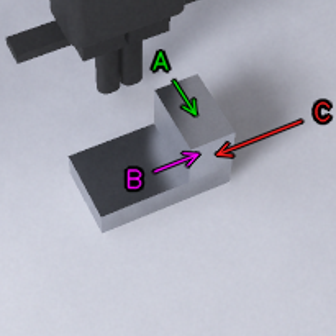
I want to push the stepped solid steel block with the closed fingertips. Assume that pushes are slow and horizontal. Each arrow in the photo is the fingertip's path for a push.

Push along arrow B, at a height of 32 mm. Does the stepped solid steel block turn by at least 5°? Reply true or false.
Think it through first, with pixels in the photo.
The push goes from (154, 171) to (197, 154).
In the photo, it goes mostly right.
The center of mass is at (166, 153). Projected to the push's height, it's at (166, 135).
The push's line passes below the center of mass.
Pushing right, below the center of mass, turns it counterclockwise.
Answer: true
